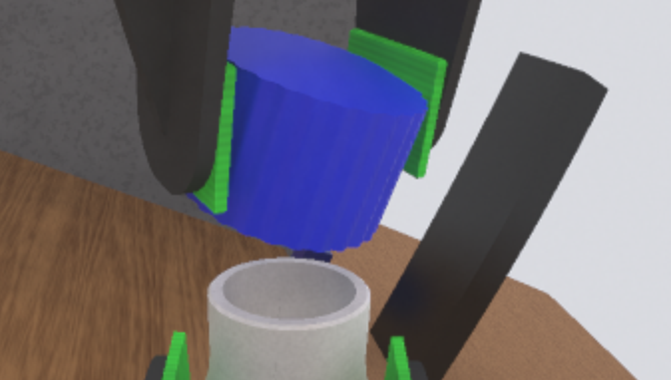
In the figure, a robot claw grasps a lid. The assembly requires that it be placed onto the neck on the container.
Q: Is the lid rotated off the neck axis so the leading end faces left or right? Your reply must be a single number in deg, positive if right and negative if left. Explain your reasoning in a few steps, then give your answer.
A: Leading end at x=278, y=190
20 mm back along its center line: x=318, y=70
If it were straight, that would be at x=280, y=60
The difference has a component of 38.1 px right
At about 6.96 px/mm, that's 38.1 / 6.96 = 5.5 mm
Its rear end leans asin(5.5 / 20) = 16° that way, so its leading end points left
=> -16
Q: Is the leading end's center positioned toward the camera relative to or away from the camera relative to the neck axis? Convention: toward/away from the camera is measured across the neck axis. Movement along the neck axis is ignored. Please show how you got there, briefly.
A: Leading end at x=278, y=190, neck at x=289, y=287
Gap along the axis ≈ 15.7 mm
Pushed straight on, it lands at x=277, y=282
Its miss has a component of 4.8 px away from the camera
Scale that way ≈ 2.61 px/mm
Offset = 4.8 / 2.61 = 1.8 mm
=> Away
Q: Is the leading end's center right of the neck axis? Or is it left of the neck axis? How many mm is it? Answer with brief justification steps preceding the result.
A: Leading end at x=278, y=190, neck at x=289, y=287
Gap along the axis ≈ 15.7 mm
Pushed straight on, it lands at x=277, y=282
Its miss has a component of 11.9 px left
Scale that way ≈ 6.18 px/mm
Offset = 11.9 / 6.18 = 1.9 mm
=> Left, 1.9 mm
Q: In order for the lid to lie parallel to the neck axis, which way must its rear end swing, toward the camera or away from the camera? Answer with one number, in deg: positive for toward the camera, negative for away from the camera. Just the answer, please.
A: -11
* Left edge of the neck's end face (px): x=211, y=286
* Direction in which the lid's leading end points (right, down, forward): [-0.27, 0.80, 0.53]
